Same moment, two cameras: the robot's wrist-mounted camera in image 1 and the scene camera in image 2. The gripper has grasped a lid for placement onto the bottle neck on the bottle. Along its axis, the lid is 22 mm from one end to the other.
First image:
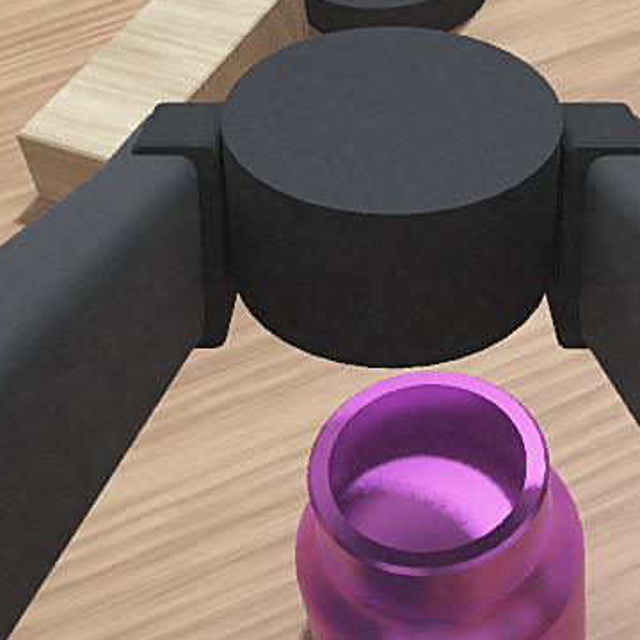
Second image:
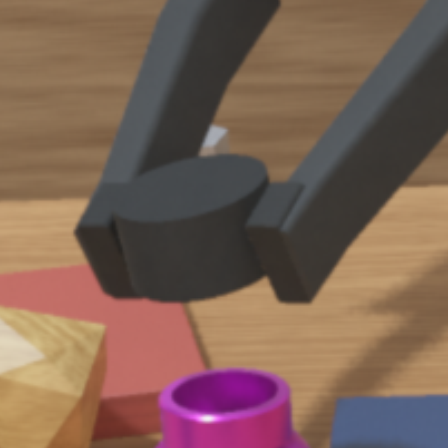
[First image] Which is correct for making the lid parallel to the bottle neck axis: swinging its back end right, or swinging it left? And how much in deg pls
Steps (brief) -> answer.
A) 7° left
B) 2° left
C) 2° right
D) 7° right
Leading end at [391, 260]
20 mm back along its center line: [391, 122]
If it were straight, that would be at [373, 137]
The difference has a component of 20.0 px right
At about 8.88 px/mm, that's 20.0 / 8.88 = 2.3 mm
Its back end leans asin(2.3 / 20) = 7° that way, so its leading end points left
Answer: A
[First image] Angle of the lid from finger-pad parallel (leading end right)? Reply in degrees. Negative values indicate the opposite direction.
0
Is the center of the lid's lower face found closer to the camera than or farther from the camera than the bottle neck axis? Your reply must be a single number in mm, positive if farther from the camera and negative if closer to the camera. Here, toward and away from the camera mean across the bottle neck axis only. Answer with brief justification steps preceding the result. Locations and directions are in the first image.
The first image: leading end at [391, 260], bottle neck at [426, 463]
The second image: leading end at [208, 268], bottle neck at [224, 391]
Let g be the gap along the axis, d the offset away from the first image's camera, and s the offset to the right in the first image
s ≈ -0.8 mm
In the first image it looks 24.4 mm out along the axis: 0.58 g + 0.81 d = 24.4
In the second image it looks 30.3 mm out along the axis: 0.92 g - 0.34 d + 0.17 s = 30.3
Solving: g = 35.0 mm, d = 5.1 mm
Answer: 5.1
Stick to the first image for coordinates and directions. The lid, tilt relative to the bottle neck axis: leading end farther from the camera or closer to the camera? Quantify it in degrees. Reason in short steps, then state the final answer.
Leading end at [391, 260]
20 mm back along its center line: [391, 122]
If it were straight, that would be at [373, 137]
The difference has a component of 13.3 px farther from the camera
At about 5.8 px/mm, that's 13.3 / 5.8 = 2.3 mm
Its back end leans asin(2.3 / 20) = 7° that way, so its leading end points closer to the camera
Answer: closer, 7°
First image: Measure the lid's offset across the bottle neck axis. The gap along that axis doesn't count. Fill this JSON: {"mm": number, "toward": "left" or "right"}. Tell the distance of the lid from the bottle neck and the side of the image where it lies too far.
{"mm": 0.8, "toward": "left"}
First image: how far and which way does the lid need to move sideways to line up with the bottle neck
0.8 mm right
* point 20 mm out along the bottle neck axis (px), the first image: [413, 369]
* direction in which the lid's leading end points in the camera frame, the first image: [0.01, 0.82, 0.57]
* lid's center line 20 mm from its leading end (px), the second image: [190, 193]
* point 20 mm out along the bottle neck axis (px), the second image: [218, 317]
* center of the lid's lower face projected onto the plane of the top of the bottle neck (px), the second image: [219, 400]
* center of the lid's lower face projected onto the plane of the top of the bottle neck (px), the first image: [416, 433]
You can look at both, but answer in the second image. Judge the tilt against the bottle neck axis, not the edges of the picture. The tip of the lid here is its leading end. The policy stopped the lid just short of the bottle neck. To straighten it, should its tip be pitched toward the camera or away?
Its tip should be pitched toward the camera.
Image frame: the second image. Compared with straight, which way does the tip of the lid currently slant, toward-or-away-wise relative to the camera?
Away from the camera
